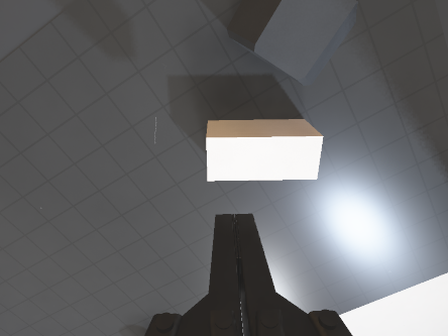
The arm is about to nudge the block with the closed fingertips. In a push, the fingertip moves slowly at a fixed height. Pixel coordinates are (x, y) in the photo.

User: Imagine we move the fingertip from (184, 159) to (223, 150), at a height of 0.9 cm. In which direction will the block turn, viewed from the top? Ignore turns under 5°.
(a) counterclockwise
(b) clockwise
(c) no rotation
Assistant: c
